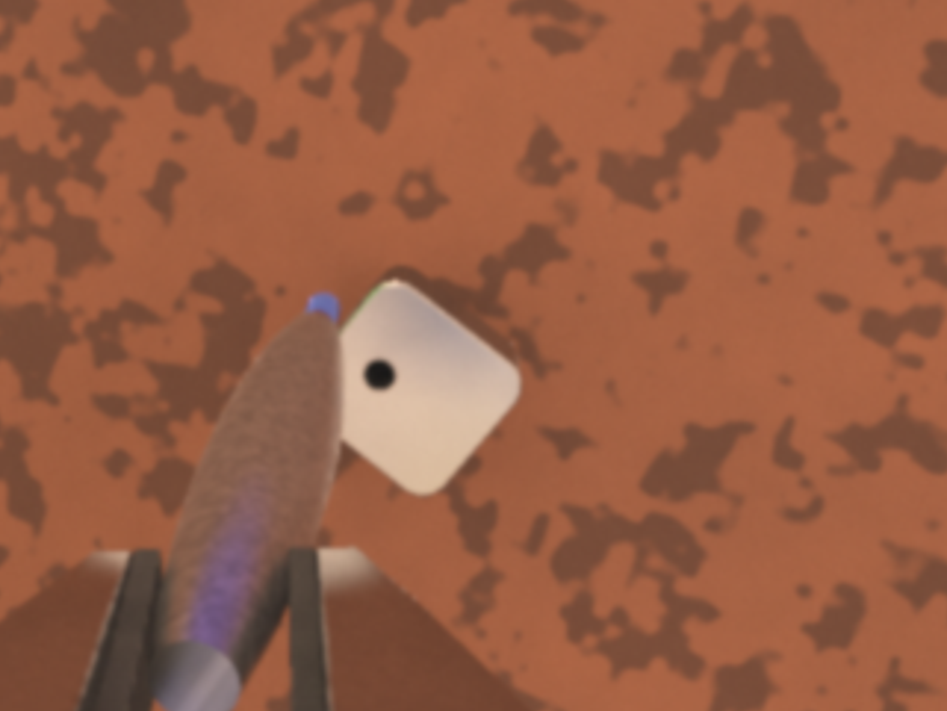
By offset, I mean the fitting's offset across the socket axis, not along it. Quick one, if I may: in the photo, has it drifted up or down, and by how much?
Up, 17 mm
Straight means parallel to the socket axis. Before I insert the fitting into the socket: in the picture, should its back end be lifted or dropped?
Lifted
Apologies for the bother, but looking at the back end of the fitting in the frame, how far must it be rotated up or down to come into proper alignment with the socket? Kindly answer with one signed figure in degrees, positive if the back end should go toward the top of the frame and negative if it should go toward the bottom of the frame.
+7.6°
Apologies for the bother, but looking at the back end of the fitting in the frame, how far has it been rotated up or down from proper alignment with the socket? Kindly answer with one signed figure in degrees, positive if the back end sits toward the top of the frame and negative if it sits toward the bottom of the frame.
-7.6°
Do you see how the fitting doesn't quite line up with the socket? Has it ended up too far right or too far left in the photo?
It's ended up too far left.
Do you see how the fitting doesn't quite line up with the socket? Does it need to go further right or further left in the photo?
It needs to go further right.
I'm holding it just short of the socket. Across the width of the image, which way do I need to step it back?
To the right.
